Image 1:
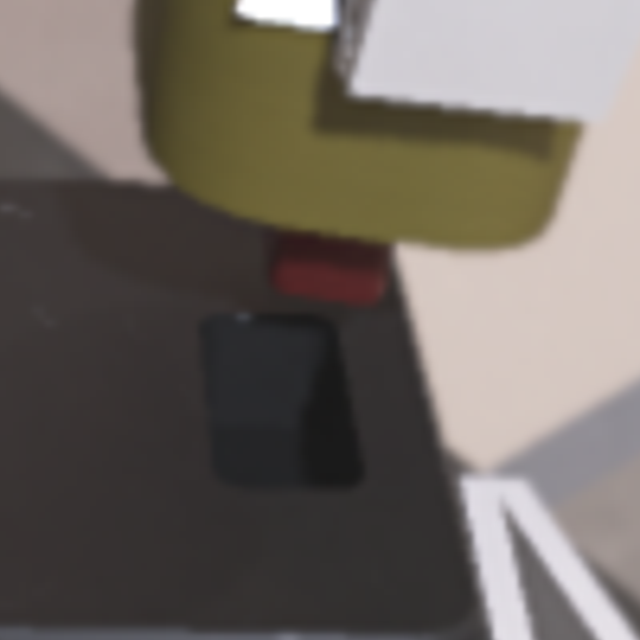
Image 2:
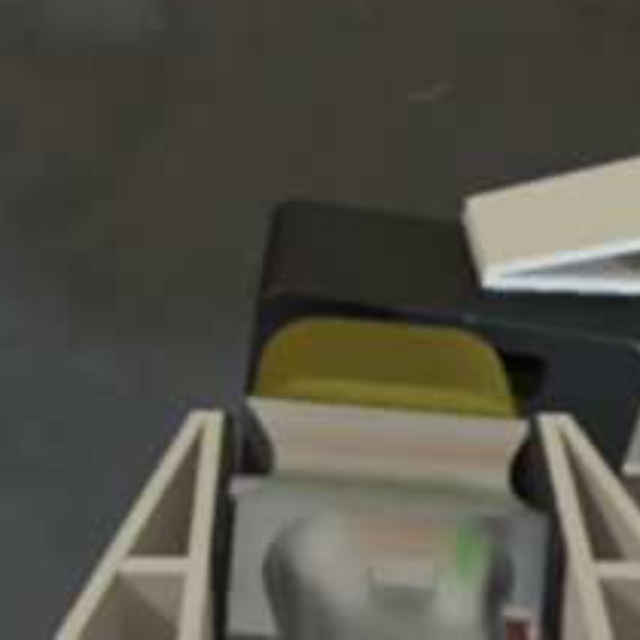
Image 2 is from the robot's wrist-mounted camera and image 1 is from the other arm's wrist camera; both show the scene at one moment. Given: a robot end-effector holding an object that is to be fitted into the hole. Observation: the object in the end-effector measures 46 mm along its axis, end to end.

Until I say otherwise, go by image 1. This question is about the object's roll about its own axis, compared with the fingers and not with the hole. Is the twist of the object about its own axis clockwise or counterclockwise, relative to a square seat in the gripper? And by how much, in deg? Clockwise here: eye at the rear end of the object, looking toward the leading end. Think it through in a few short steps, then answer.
Across its leading end, its midline runs from (256, 212) to (361, 228)
Square in the fingers, that would run from (256, 215) to (361, 226)
So it's rolled about 5° clockwise
Answer: Clockwise, 5 deg

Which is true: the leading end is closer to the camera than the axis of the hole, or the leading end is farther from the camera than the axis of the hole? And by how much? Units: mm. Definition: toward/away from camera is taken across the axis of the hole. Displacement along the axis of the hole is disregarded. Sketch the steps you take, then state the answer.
Image 1: leading end at (309, 220), hole at (278, 395)
Image 2: leading end at (375, 364), hole at (469, 367)
Let g be the gap along the axis, d the offset away from image 1's camera, and s the offset to the right in image 1
s ≈ 1.3 mm
In image 1 it looks 8.8 mm out along the axis: 0.89 g + 0.46 d = 8.8
In image 2 it looks -10.6 mm across the axis (right is positive): -0.97 d + 0.26 s = -10.6
Solving: g = 4.1 mm, d = 11.3 mm
Answer: Farther, 11.3 mm

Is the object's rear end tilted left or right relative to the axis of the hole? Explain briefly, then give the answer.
Leading end at (309, 220)
10 mm back along its center line: (346, 46)
If it were straight, that would be at (314, 38)
The difference has a component of 31.8 px right
At about 19.52 px/mm, that's 31.8 / 19.52 = 1.6 mm
Its rear end leans asin(1.6 / 10) = 9° that way, so its leading end points left
Answer: Right

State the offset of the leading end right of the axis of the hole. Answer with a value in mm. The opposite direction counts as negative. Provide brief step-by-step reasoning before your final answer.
Leading end at (309, 220), hole at (278, 395)
Gap along the axis ≈ 4.1 mm
Pushed straight in, it lands at (306, 294)
Its miss has a component of 25.6 px right
Scale that way ≈ 19.88 px/mm
Offset = 25.6 / 19.88 = 1.3 mm
Answer: +1.3
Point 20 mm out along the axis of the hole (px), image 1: (289, 3)
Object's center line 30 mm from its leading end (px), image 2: (388, 572)
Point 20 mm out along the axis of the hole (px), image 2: (470, 513)
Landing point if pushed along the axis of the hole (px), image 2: (377, 338)

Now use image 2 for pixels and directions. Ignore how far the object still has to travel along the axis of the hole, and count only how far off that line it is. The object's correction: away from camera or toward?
Away from the camera.

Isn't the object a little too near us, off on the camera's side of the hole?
Yes

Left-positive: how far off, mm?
10.8 mm
